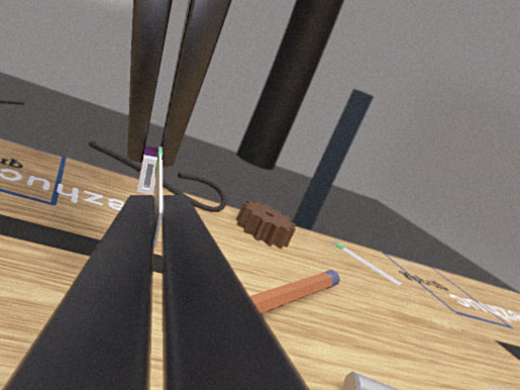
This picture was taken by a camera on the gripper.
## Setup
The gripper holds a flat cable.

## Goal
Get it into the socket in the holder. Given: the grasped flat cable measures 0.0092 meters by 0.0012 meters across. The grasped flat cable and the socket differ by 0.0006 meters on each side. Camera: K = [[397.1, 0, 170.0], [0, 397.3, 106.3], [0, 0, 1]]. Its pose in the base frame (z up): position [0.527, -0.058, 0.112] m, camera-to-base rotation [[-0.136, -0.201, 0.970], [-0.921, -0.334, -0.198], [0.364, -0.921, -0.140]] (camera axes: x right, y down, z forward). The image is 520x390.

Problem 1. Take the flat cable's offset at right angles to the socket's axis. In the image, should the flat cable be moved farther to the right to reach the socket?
No
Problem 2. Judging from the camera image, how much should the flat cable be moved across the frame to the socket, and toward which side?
4.3 mm toward the left
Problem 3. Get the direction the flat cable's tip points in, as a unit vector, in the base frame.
[0.99, -0.12, 0.01]
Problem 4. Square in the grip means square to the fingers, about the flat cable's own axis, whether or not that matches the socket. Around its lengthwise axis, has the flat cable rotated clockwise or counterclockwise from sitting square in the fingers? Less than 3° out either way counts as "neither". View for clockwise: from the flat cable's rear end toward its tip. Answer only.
clockwise
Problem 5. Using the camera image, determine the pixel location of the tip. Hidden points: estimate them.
(158, 158)
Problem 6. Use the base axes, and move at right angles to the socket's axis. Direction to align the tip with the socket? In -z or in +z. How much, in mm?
11.5 mm -z
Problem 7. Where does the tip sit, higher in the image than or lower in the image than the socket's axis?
higher
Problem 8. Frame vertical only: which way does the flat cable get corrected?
Toward the bottom
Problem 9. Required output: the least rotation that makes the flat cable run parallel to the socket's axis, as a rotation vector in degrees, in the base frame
[0, 3, -1]
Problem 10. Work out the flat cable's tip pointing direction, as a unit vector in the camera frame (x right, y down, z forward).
[-0.03, -0.17, 0.99]
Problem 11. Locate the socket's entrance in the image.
(148, 176)
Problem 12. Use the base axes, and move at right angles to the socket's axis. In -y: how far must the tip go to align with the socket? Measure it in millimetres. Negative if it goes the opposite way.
-0.2
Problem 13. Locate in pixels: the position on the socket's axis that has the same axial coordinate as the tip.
(147, 184)
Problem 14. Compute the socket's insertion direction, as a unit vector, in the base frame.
[0.99, -0.13, -0.04]
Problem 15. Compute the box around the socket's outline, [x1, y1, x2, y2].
[143, 163, 153, 188]
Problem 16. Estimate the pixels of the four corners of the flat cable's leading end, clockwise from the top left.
(159, 146), (162, 147), (158, 169), (155, 169)
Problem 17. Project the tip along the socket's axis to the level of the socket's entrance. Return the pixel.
(158, 151)
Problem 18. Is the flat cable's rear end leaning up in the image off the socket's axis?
no
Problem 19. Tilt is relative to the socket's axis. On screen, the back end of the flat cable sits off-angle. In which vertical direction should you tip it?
Up
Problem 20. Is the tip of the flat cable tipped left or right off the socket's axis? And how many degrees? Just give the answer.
0°
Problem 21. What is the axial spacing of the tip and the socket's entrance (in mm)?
11.2
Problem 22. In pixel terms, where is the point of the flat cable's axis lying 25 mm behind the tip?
(158, 180)
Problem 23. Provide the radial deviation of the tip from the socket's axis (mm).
11.5
